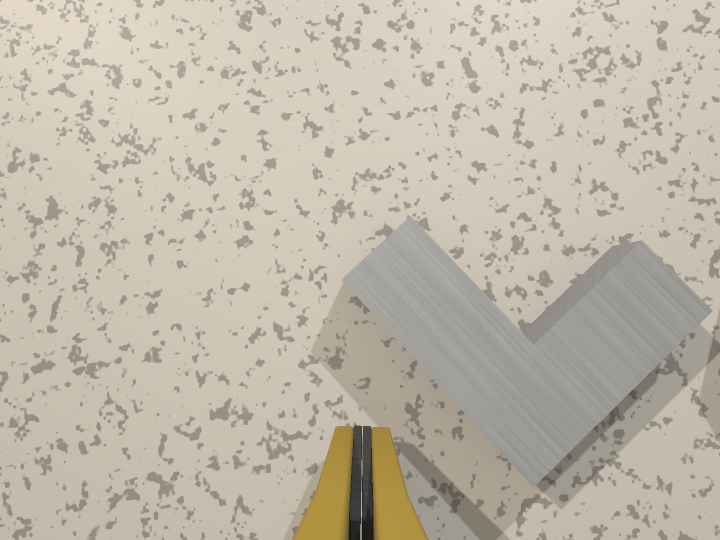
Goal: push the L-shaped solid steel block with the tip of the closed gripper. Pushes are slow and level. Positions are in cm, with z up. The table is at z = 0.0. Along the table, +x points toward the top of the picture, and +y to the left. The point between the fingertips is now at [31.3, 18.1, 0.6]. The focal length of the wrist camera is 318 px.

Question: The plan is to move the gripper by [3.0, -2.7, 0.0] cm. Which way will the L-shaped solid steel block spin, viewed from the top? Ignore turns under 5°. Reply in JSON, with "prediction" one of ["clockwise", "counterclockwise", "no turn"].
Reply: {"prediction": "clockwise"}
